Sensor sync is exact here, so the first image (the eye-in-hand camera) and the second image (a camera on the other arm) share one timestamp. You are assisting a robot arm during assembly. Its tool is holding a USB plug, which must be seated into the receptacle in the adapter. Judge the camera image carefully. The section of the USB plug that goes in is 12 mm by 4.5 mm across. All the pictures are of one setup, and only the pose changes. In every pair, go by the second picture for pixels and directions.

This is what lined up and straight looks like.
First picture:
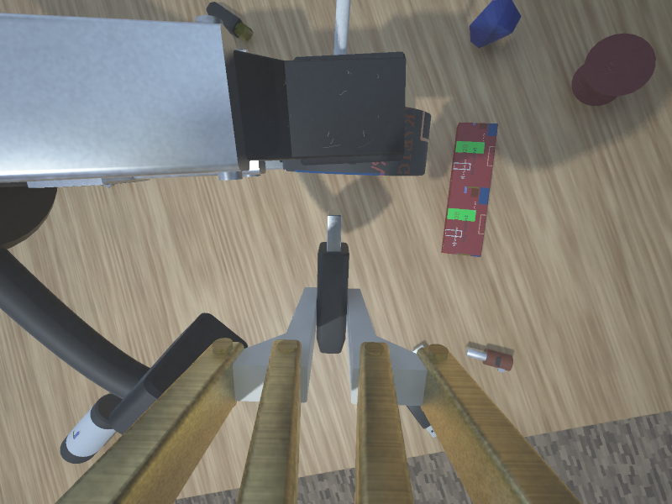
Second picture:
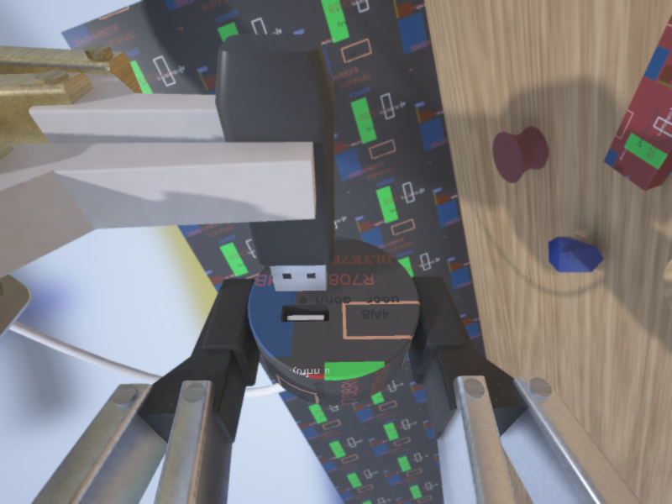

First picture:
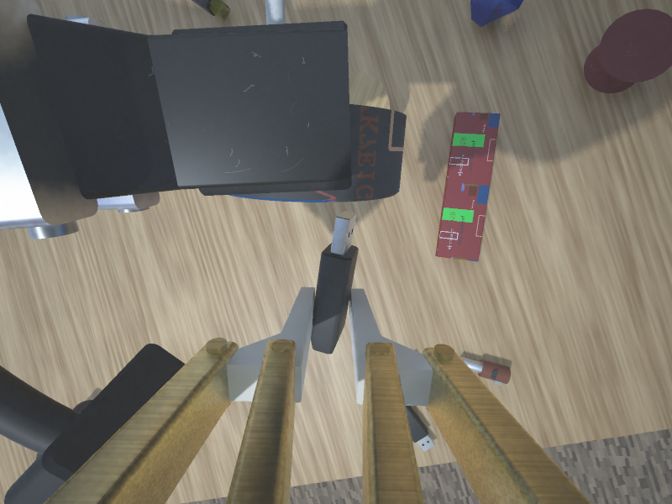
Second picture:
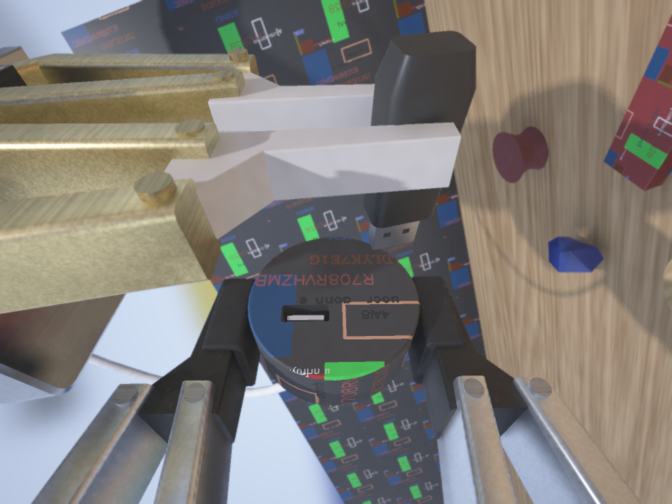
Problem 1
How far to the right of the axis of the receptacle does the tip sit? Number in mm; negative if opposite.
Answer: +22.2
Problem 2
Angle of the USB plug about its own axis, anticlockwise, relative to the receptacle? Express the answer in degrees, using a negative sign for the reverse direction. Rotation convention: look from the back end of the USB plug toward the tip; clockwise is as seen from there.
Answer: +14
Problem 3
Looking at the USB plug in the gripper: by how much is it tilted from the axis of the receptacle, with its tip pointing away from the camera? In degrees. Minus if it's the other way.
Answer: +7
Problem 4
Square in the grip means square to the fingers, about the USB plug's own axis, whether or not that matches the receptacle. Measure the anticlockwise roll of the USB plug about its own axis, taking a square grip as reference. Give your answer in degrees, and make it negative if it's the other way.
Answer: +14
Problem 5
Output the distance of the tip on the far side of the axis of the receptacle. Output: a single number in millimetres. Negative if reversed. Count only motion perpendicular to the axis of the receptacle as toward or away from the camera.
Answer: +18.6
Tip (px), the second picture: [390, 240]
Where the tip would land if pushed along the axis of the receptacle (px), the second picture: [386, 264]
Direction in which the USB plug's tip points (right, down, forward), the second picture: [-0.01, 0.60, 0.80]

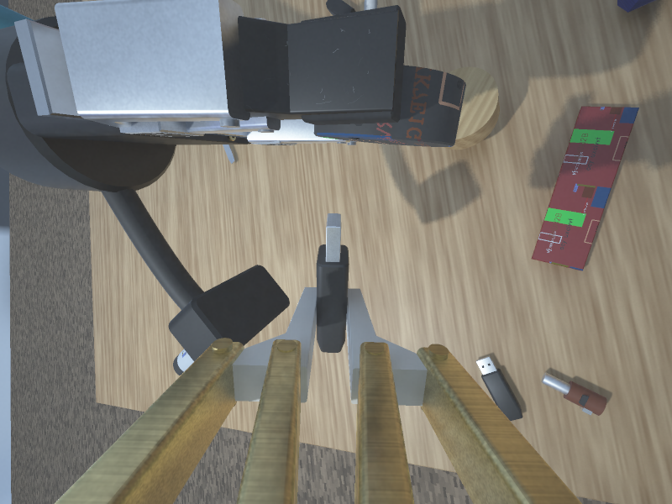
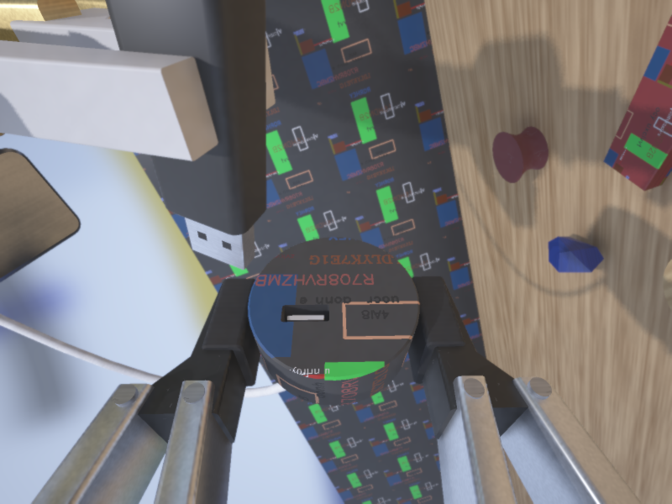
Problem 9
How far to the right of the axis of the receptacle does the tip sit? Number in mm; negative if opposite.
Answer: -14.6
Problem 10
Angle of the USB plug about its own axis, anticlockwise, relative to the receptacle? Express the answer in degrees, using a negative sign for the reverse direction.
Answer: -21
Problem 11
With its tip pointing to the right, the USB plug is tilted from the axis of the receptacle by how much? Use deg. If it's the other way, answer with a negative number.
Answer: -8
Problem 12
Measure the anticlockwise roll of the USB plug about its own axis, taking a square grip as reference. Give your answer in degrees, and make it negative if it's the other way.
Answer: 0
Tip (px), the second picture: [224, 253]
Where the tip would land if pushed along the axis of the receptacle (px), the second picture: [247, 317]
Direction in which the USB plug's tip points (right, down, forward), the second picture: [-0.16, 0.68, 0.72]

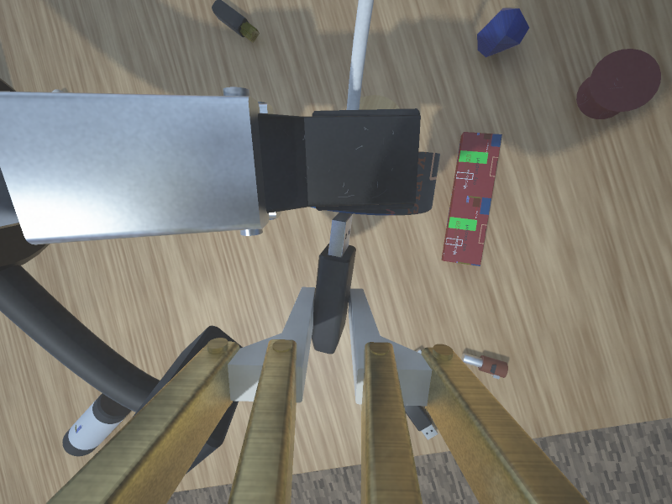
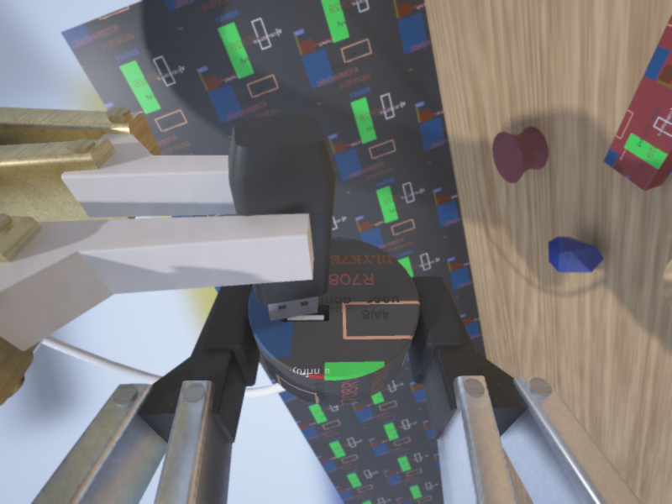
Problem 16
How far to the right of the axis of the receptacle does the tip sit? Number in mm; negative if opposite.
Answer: -3.0
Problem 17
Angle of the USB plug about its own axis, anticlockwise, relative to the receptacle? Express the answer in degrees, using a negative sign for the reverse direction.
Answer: +12
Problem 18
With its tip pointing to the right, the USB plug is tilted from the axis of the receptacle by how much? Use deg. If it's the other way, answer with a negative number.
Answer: -3
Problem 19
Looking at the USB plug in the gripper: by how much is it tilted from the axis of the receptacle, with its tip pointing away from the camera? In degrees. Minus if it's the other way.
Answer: +4
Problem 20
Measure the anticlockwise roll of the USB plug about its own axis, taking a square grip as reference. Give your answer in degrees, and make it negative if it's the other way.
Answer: +13
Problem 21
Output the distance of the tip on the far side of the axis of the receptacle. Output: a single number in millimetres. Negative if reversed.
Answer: -0.3
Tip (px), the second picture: [293, 309]
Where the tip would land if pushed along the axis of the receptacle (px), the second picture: [294, 316]
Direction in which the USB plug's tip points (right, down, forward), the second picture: [-0.07, 0.64, 0.76]

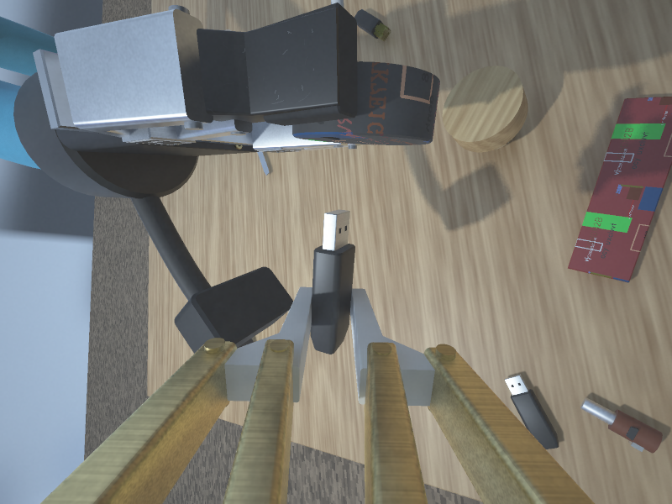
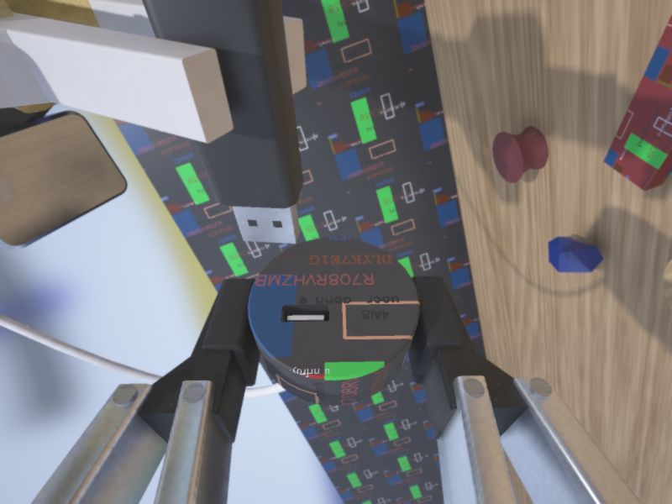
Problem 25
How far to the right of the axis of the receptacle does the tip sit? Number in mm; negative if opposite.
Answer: -4.8
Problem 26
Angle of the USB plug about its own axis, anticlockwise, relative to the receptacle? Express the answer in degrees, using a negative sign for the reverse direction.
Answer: -7
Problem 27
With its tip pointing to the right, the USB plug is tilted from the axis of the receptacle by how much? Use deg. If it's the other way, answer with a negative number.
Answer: +2
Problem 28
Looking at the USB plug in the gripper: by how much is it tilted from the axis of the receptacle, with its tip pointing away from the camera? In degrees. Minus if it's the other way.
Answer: 0
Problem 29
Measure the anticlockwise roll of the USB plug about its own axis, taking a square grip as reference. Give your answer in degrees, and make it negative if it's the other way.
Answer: +23
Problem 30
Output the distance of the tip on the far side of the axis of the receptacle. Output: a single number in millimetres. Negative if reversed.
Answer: +6.6
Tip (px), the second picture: [272, 236]
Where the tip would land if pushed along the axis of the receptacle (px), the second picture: [284, 296]
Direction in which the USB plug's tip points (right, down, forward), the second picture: [0.02, 0.69, 0.73]

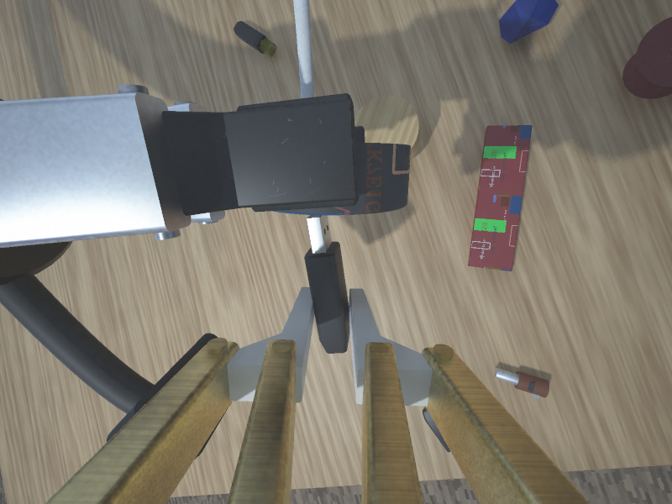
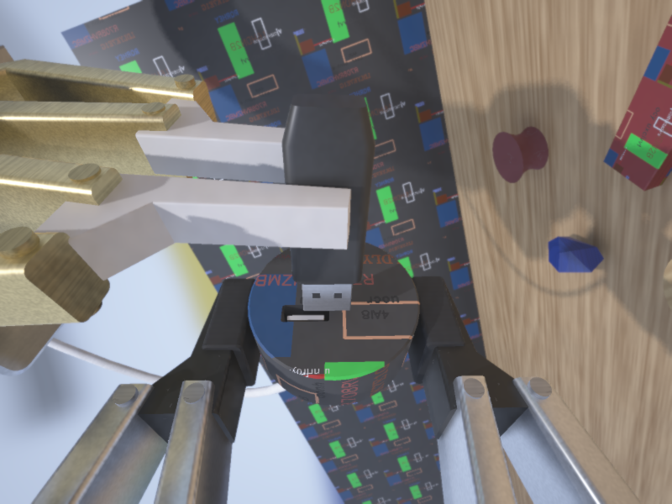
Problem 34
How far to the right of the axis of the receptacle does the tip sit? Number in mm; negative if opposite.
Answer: +5.8
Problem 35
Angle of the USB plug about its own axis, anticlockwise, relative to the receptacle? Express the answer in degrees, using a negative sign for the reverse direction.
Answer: +1
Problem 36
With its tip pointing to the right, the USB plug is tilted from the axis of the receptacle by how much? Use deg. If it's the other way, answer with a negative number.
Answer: -2
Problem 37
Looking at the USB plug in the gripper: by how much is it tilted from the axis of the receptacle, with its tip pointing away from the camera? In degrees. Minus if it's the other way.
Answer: -8
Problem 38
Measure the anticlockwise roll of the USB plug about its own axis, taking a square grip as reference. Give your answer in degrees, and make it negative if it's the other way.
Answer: +8
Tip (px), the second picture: [326, 304]
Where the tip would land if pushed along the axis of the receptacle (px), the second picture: [327, 311]
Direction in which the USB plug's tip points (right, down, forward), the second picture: [-0.03, 0.78, 0.63]
